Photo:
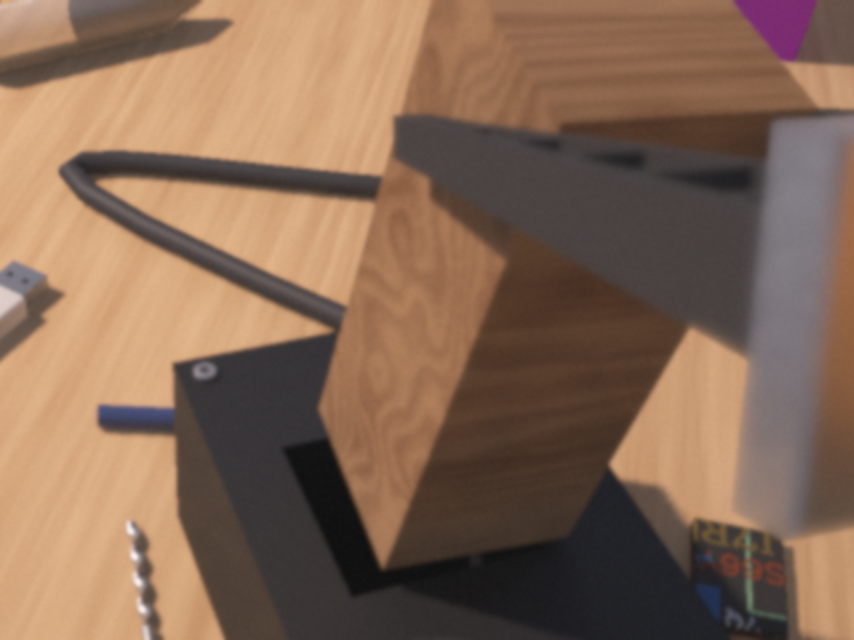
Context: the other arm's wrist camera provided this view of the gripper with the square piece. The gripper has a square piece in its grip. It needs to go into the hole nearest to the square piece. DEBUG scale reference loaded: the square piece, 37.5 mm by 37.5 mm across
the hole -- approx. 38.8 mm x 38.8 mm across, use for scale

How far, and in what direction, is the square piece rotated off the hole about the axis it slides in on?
2 degrees clockwise

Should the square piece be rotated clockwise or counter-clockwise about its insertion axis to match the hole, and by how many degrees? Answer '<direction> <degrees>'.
counter-clockwise 2

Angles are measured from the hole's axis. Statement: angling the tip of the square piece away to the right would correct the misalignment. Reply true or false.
true

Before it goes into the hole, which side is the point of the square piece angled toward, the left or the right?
It's angled toward the left.

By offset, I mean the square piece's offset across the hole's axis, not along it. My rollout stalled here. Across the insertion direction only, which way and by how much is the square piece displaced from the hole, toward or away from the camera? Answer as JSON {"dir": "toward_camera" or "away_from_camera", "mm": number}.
{"dir": "away_from_camera", "mm": 3}

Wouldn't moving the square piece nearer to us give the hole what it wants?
Yes

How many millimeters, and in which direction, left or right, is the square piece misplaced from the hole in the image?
5 mm, right

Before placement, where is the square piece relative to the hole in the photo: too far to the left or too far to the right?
It's too far to the right.

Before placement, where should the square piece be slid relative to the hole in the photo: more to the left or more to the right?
It should be slid more to the left.

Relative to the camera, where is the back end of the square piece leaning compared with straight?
Toward the camera

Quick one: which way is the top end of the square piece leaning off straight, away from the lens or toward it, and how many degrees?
Toward the lens, 4°

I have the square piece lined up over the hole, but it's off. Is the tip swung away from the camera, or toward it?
Away from the camera.
